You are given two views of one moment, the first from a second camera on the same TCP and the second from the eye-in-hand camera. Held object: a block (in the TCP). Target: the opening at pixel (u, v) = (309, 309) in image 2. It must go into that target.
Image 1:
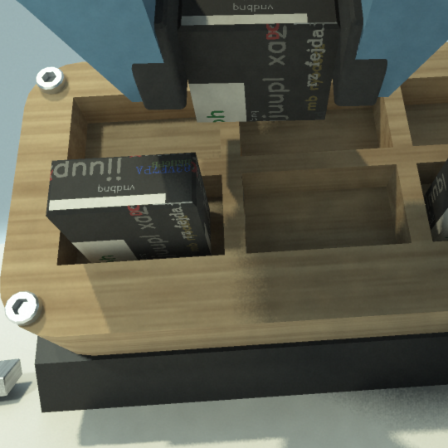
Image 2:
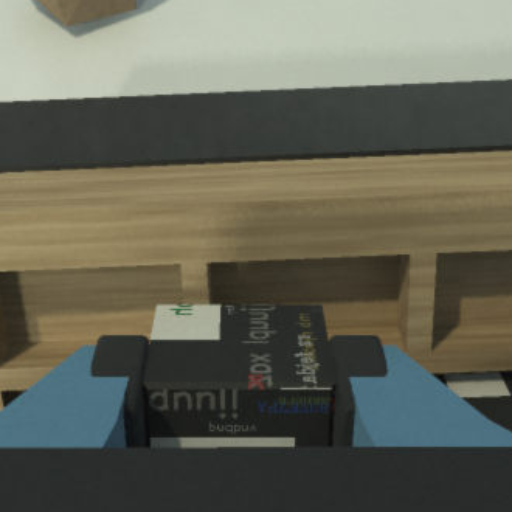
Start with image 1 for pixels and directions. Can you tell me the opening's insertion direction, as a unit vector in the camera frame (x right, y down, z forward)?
[0.00, 0.37, 0.93]
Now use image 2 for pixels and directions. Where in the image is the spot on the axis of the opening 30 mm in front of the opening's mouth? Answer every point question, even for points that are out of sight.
[324, 409]
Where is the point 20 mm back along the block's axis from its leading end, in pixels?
[239, 403]
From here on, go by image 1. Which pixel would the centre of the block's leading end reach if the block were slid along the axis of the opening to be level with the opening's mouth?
[261, 121]
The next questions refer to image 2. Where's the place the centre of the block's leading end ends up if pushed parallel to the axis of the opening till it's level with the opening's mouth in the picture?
[239, 314]
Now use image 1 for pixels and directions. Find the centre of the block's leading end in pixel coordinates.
[260, 101]
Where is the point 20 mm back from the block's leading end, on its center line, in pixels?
[258, 21]
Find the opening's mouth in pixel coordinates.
[313, 116]
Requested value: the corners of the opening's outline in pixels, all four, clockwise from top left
[237, 88], [380, 79], [393, 147], [240, 156]
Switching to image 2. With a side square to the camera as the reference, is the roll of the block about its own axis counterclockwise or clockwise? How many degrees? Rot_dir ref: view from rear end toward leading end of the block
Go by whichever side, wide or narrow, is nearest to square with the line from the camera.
0°
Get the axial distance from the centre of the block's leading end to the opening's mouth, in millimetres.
6.8 mm
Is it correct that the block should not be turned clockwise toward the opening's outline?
Yes
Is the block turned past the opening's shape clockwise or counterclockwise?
clockwise
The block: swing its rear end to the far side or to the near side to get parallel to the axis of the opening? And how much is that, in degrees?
0°
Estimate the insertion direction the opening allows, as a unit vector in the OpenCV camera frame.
[-0.01, -0.45, 0.89]
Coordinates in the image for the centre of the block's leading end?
[239, 334]
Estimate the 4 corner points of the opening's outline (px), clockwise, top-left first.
[206, 262], [410, 254], [406, 353], [213, 360]
